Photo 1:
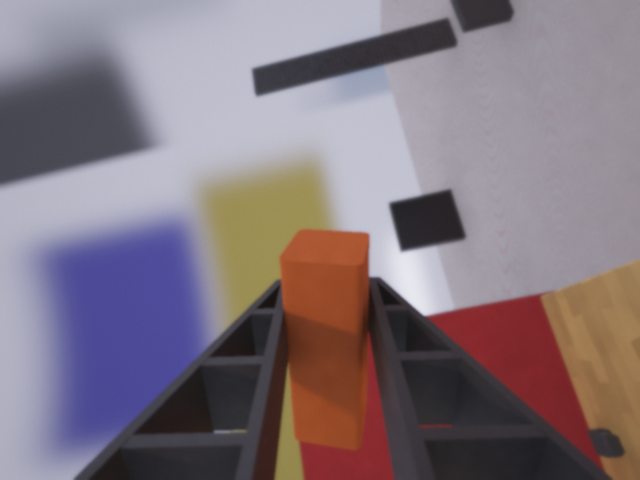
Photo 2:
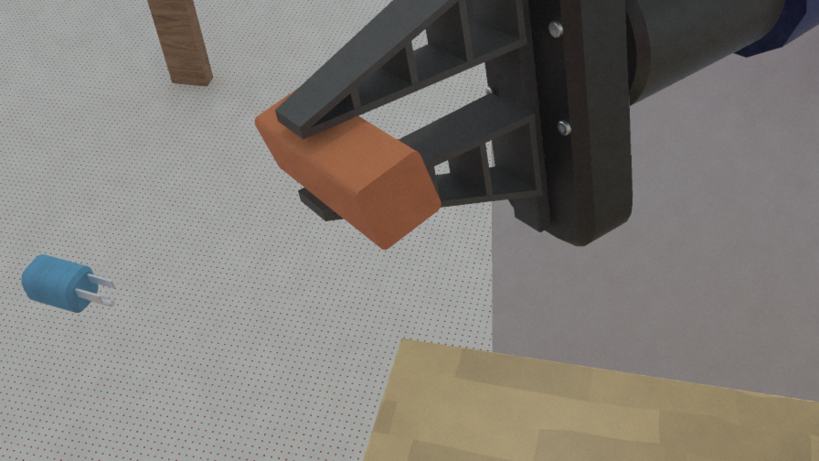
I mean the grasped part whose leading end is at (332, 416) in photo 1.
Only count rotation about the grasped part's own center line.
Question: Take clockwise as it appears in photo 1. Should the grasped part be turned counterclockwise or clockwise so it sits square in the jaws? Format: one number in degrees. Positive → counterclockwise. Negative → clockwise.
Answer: +12
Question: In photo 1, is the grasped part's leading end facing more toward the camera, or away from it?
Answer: Away
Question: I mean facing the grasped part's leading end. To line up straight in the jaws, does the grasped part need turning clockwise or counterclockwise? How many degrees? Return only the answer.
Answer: 12° clockwise
